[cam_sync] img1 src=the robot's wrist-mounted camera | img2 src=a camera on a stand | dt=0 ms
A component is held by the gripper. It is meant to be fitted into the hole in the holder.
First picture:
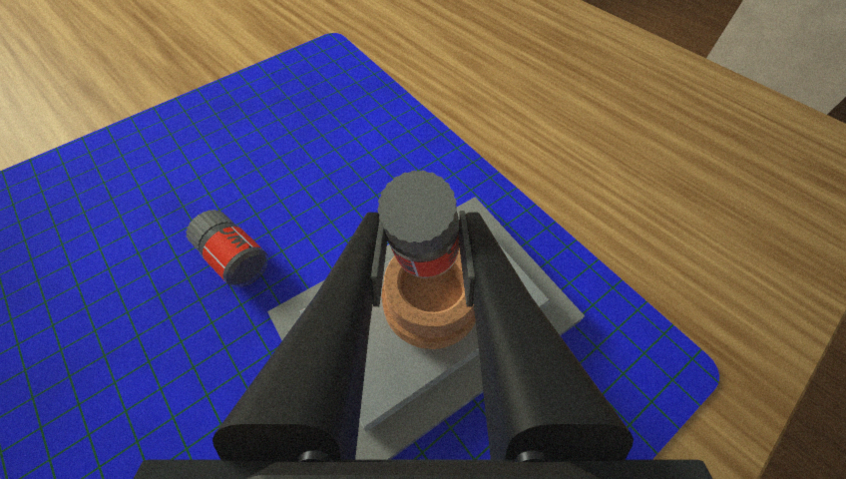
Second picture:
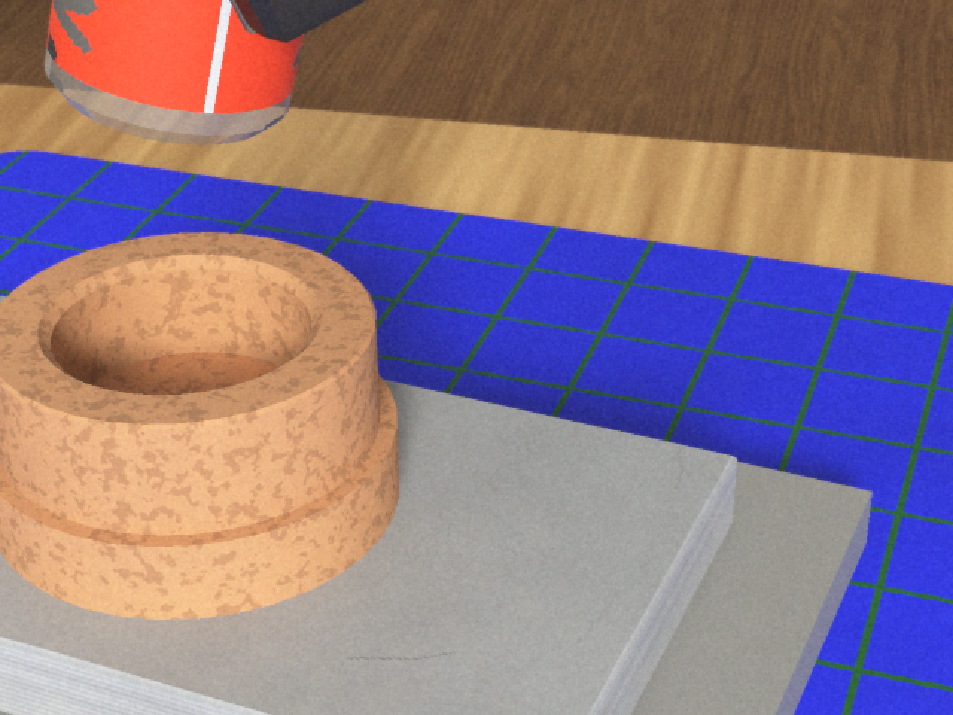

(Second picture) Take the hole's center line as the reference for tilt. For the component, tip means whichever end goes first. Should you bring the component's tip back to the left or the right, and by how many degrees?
The right, 13.2°

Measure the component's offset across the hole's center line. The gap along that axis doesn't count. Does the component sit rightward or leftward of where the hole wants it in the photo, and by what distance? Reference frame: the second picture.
Rightward, 0.6 mm

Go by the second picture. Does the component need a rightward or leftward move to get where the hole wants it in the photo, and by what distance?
Leftward, 0.6 mm

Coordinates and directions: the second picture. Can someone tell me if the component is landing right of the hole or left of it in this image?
It's landing right of it.

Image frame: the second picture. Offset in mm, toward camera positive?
2.5 mm

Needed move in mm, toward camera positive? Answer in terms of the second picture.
-2.5 mm

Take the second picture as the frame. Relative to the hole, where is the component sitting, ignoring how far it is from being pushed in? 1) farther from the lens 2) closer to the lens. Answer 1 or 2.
2
